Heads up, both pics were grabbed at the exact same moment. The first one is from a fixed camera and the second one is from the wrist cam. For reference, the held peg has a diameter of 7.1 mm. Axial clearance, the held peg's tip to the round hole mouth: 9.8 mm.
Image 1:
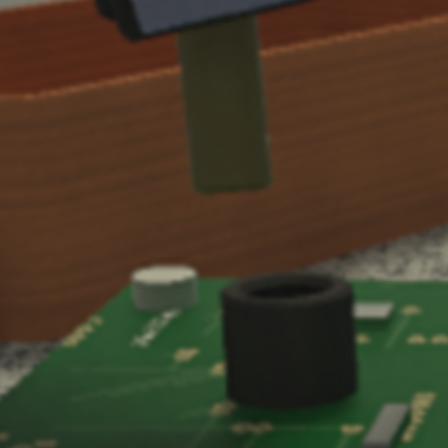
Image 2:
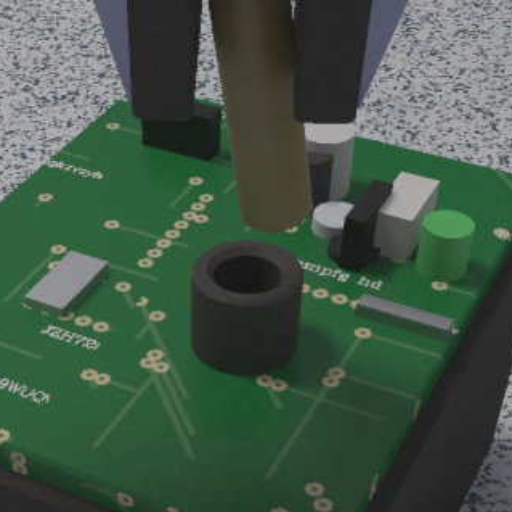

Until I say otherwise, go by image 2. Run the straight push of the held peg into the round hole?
Not yet. Swing the held peg's tail end 10° right, pivoting on its tip. Move the held peg 2.7 mm left and 4.6 mm away from the camera. Then push it straight in.
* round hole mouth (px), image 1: [286, 286]
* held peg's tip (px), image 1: [233, 191]
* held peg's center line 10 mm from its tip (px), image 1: [221, 77]
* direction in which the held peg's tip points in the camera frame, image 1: [0.07, 0.99, 0.14]
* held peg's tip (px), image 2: [277, 215]
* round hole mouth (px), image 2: [247, 269]
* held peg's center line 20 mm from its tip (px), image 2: [251, 18]
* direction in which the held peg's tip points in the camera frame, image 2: [0.19, 0.71, 0.68]
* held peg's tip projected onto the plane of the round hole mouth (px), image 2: [271, 295]
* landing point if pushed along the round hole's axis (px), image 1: [240, 298]

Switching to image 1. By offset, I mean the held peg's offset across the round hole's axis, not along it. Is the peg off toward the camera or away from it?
toward

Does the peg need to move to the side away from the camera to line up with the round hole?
Yes

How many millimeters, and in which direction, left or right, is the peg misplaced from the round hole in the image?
4.1 mm, left

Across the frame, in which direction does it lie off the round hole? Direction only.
left
